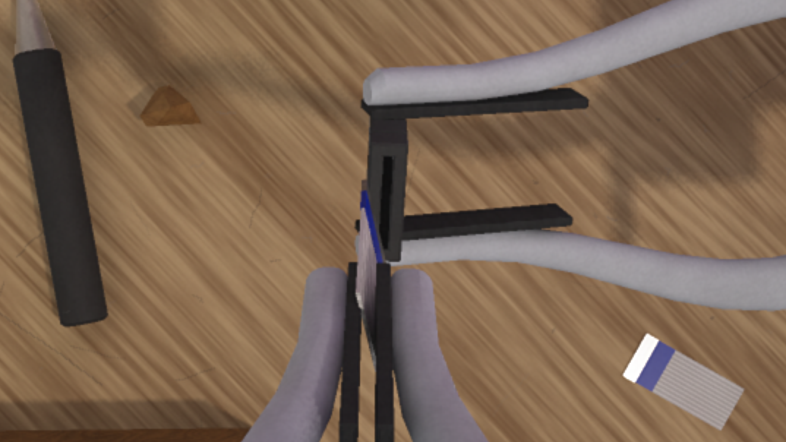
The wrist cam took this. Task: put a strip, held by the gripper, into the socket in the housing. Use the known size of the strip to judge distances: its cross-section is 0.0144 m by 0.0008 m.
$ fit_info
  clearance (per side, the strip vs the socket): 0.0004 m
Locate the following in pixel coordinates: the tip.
[374, 223]

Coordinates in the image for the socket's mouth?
[385, 204]

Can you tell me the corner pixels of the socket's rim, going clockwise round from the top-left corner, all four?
[383, 157], [393, 157], [387, 250], [378, 249]

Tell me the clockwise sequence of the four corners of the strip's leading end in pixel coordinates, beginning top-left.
[361, 180], [367, 179], [386, 265], [381, 266]

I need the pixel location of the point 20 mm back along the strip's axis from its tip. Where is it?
[372, 288]

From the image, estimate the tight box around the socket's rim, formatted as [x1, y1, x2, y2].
[378, 157, 393, 250]

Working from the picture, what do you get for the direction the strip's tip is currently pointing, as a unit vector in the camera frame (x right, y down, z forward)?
[0.05, -0.43, 0.90]

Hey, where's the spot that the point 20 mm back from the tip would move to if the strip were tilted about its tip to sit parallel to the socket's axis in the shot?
[374, 284]

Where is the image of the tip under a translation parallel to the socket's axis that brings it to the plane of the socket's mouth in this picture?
[374, 210]

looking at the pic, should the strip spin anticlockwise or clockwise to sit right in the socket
clockwise

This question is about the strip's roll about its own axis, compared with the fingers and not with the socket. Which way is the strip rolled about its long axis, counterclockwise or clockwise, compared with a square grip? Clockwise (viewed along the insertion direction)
Counterclockwise

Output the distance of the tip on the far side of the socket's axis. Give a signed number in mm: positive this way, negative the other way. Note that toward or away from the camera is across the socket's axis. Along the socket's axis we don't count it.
1.0

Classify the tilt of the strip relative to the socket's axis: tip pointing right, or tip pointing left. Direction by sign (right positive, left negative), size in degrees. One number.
1

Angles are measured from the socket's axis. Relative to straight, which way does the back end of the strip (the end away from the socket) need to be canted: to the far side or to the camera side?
Camera side

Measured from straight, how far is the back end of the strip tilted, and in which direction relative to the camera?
2°, away from the camera
